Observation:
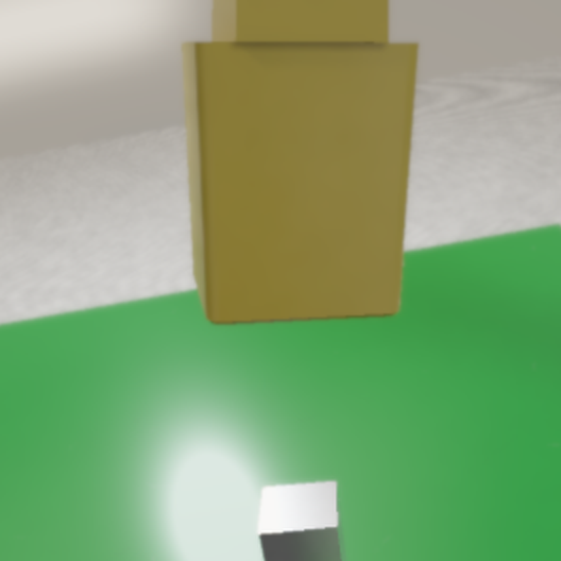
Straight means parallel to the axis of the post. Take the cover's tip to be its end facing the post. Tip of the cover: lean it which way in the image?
Right
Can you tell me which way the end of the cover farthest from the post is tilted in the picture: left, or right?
Right
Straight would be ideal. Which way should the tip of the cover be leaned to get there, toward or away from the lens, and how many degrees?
Away from the lens, 5°
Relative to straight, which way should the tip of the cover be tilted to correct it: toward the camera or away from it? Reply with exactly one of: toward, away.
away
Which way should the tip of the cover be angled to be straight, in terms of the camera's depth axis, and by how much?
Away from the camera, 5°
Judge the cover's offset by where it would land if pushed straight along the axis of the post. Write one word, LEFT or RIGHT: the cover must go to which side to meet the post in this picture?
LEFT
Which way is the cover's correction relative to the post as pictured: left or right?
Left
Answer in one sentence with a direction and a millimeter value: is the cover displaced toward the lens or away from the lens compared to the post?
It is displaced 3.4 mm away from the lens.
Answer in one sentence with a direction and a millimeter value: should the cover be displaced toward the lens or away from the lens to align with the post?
It should be displaced 3.4 mm toward the lens.
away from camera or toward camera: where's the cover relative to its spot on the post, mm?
away from camera, 3.4 mm
